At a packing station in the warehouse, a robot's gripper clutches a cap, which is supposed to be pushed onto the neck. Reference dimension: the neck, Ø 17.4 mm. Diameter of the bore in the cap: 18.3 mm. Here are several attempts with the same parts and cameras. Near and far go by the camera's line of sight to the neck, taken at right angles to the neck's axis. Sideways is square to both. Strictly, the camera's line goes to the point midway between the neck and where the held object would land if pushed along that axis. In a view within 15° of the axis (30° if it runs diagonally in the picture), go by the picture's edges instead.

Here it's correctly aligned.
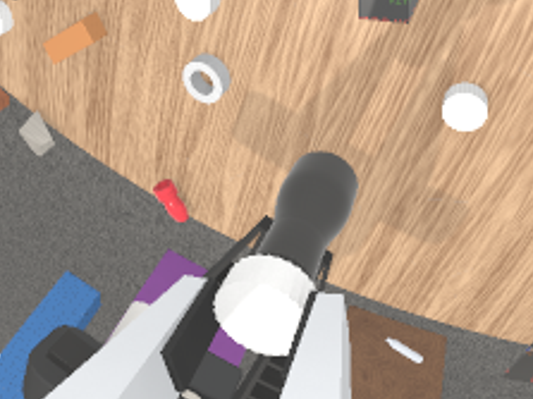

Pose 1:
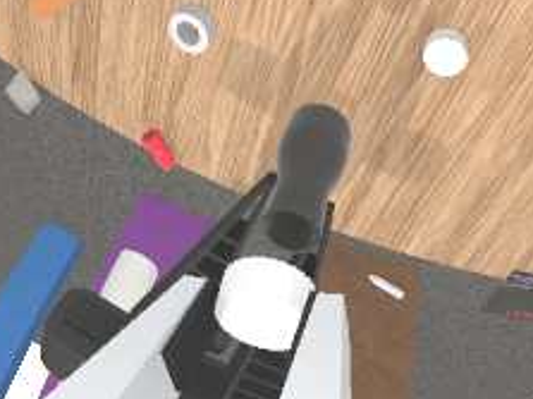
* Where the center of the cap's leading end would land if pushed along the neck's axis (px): (284, 236)
